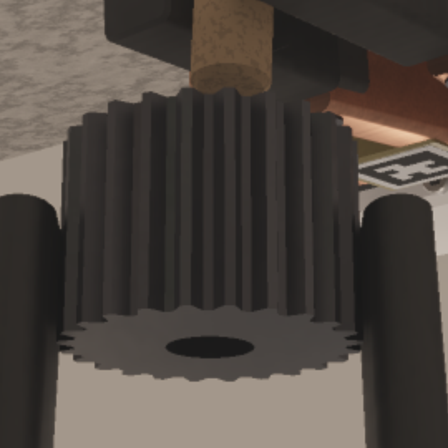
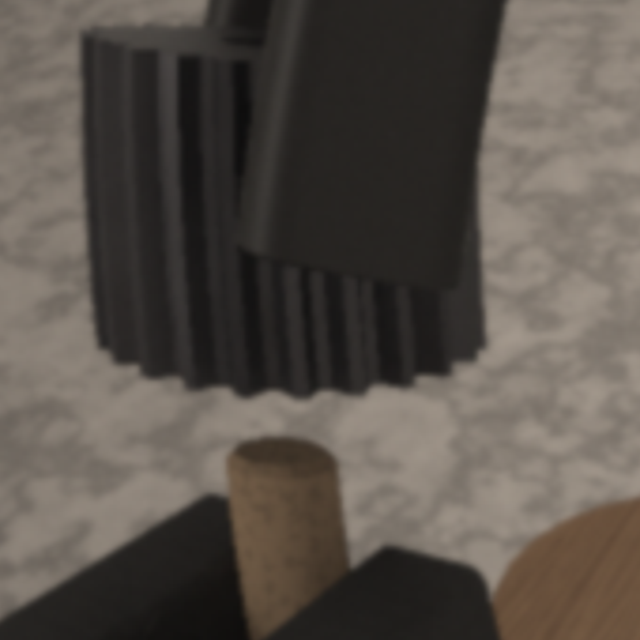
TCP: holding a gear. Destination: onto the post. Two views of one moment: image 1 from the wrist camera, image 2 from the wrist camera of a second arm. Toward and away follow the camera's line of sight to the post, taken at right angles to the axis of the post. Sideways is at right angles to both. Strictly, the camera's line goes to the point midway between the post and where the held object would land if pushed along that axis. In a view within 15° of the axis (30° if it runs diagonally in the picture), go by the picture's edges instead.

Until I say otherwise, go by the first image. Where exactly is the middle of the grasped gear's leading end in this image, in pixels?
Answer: [210, 150]

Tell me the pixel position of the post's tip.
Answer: [230, 88]

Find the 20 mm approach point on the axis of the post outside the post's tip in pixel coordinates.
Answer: [222, 277]

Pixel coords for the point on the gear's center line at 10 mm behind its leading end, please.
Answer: [210, 247]

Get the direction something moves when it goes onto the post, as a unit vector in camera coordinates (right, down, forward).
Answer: [0.04, -0.95, 0.29]

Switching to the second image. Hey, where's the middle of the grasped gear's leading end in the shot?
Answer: [290, 336]

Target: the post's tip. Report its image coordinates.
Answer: [280, 450]

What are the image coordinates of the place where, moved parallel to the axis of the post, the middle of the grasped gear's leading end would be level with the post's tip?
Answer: [299, 442]

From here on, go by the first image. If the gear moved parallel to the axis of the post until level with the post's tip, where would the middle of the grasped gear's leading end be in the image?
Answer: [213, 80]

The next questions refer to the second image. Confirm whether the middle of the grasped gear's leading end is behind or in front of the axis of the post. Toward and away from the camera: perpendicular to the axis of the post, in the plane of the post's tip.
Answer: Behind

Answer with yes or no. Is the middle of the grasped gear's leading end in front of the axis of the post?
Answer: No

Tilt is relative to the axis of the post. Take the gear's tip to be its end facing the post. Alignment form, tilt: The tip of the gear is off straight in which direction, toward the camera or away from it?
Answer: The tip is off straight by 2° away from the camera.

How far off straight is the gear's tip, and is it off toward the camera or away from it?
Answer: 2°, away from the camera

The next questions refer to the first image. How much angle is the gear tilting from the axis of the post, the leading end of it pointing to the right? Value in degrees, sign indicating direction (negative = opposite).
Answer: -2

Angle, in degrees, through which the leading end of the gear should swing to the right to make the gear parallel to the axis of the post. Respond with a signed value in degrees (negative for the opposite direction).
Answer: 2
